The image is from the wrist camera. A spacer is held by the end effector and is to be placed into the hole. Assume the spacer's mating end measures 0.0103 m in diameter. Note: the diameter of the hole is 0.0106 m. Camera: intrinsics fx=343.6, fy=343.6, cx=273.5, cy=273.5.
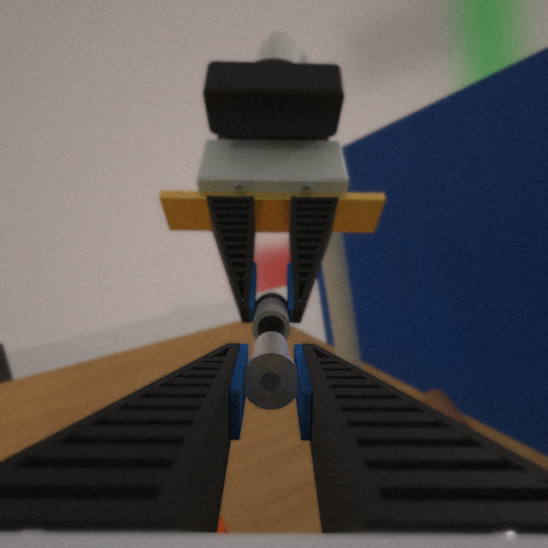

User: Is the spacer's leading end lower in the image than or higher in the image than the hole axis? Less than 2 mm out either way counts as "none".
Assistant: none

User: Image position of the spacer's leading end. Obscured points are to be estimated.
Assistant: (271, 347)

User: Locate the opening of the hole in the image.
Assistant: (271, 329)

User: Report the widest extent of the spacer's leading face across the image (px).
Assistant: 33 px

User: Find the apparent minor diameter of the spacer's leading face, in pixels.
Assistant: 32 px

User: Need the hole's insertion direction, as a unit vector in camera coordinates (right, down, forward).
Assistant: [-0.01, -0.10, 1.00]

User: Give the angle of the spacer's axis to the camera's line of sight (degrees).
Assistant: 17.9 deg

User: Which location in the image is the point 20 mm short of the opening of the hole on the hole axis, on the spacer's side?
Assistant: (271, 345)

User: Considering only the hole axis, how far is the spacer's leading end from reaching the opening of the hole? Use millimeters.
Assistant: Unclear when looking along the axis: about 16 to 30 mm. A side view would help.

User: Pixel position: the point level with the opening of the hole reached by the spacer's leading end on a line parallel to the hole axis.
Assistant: (271, 329)
